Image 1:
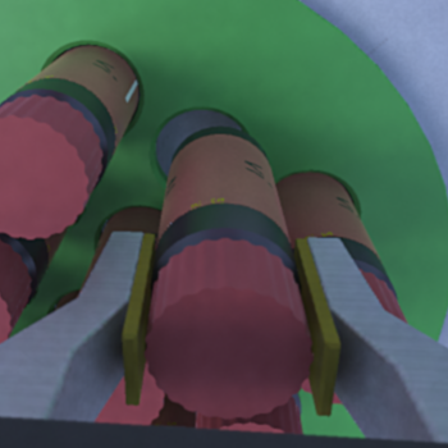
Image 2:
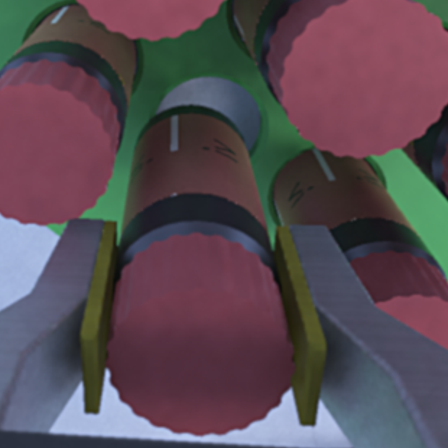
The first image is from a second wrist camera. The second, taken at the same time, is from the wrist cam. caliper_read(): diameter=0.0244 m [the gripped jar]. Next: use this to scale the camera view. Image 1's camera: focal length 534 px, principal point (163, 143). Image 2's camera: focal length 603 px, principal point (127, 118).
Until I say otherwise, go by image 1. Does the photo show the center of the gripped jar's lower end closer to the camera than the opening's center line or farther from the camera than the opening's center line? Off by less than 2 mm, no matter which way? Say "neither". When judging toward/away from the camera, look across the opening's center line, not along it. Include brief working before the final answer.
Image 1: leading end at (219, 169), opening at (201, 157)
Image 2: leading end at (189, 153), opening at (208, 130)
Let g be the gap along the axis, d the offset away from image 1's camera, and s the offset to the right in image 1
s ≈ 4.7 mm
In image 1 it looks 2.8 mm out along the axis: 0.39 g + 0.92 d - 0.04 s = 2.8
In image 2 it looks 4.2 mm out along the axis: 0.39 g - 0.9 d - 0.19 s = 4.2
Solving: g = 10.4 mm, d = -1.2 mm
Final answer: neither

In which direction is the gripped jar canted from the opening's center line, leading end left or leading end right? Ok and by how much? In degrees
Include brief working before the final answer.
Leading end at (219, 169)
50 mm back along its center line: (225, 296)
If it were straight, that would be at (219, 296)
The difference has a component of 5.6 px right
At about 6.24 px/mm, that's 5.6 / 6.24 = 0.9 mm
Its tail end leans asin(0.9 / 50) = 1° that way, so its leading end points left
Final answer: left, 1 degree

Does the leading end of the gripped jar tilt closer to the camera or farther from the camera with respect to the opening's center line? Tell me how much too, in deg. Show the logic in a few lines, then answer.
Leading end at (219, 169)
50 mm back along its center line: (225, 296)
If it were straight, that would be at (219, 296)
The difference has a component of 0.3 px closer to the camera
At about 5.13 px/mm, that's 0.3 / 5.13 = 0.1 mm
Its tail end leans asin(0.1 / 50) = 0° that way
Final answer: 0 degrees
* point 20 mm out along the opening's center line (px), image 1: (199, 190)
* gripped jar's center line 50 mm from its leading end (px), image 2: (196, 298)
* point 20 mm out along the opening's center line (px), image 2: (214, 168)
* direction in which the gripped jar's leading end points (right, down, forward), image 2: [0.08, -0.36, 0.93]
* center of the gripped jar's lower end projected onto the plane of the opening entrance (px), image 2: (188, 134)
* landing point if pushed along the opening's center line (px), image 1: (219, 153)

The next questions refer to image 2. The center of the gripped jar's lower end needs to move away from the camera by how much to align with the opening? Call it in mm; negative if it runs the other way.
-0.4
